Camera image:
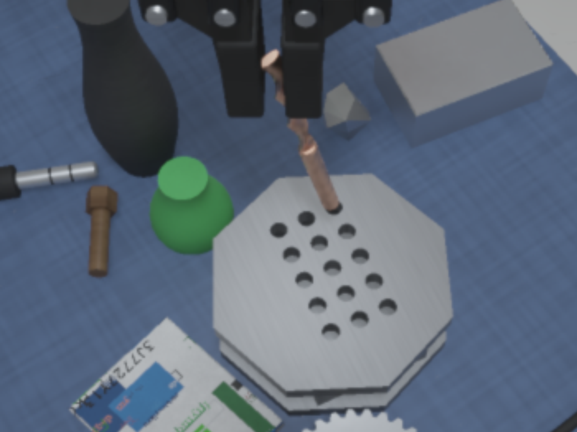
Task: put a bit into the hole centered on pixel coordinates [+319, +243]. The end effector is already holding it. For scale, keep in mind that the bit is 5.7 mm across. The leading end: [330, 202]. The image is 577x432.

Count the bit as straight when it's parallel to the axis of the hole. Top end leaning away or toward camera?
toward

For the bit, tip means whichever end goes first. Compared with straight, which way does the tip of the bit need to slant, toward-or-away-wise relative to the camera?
Toward the camera

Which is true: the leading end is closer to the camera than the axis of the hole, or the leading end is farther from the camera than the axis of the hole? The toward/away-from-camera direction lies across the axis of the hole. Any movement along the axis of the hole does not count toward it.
Farther

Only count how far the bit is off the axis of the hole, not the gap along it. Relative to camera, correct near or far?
Near
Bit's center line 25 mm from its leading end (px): [314, 165]
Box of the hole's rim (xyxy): [310, 235, 328, 251]
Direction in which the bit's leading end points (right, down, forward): [0.19, 0.33, 0.92]
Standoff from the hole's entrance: 17 mm
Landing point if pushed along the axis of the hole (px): [330, 227]
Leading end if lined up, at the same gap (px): [318, 218]
